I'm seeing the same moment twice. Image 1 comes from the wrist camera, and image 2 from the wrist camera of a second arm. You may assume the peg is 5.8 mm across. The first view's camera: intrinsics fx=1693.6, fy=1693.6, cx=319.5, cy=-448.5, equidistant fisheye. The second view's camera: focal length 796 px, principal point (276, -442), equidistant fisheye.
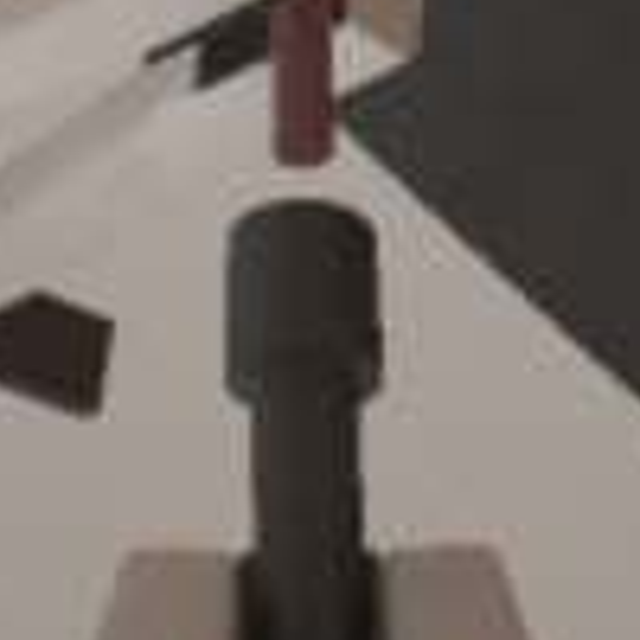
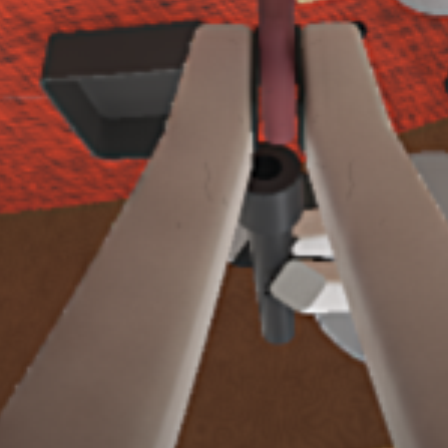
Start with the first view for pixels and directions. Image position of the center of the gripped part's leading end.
(301, 237)
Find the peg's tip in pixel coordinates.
(303, 151)
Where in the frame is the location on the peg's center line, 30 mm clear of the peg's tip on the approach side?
(307, 453)
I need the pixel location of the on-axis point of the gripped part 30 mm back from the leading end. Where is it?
(308, 542)
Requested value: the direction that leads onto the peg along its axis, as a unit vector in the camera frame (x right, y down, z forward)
[-0.02, -0.58, 0.82]
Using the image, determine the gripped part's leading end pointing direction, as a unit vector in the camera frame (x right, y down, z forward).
[-0.02, -0.55, 0.83]
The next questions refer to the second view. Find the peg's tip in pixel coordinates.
(279, 133)
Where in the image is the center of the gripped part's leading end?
(265, 167)
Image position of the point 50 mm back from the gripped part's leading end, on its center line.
(274, 283)
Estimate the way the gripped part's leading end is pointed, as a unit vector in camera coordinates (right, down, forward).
[-0.03, -0.98, -0.18]
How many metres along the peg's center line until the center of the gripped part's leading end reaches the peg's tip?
0.007 m
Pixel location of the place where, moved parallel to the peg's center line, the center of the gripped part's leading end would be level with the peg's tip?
(264, 146)
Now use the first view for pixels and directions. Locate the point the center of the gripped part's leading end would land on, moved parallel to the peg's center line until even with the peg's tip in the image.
(300, 177)
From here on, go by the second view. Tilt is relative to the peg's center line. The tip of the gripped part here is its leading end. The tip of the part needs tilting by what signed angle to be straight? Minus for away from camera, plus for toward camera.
-2°
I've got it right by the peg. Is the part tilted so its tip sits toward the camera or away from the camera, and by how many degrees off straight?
Tip toward the camera, 2°
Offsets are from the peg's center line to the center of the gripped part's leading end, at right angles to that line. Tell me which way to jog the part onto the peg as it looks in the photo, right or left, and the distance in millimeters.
Right, 3 millimeters
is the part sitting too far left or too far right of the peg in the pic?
too far left
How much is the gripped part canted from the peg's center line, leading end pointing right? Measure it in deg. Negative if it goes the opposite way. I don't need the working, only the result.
-1
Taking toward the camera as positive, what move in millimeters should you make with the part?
-3 mm
